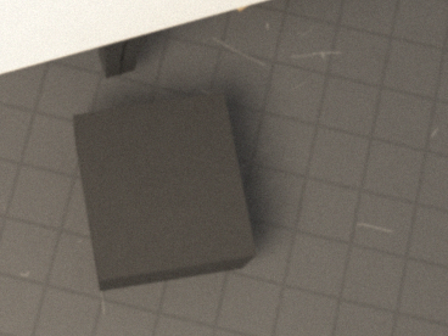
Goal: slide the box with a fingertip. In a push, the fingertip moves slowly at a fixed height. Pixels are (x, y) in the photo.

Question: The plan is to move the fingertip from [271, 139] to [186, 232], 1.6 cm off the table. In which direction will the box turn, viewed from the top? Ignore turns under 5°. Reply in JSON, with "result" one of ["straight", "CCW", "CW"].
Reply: {"result": "CW"}
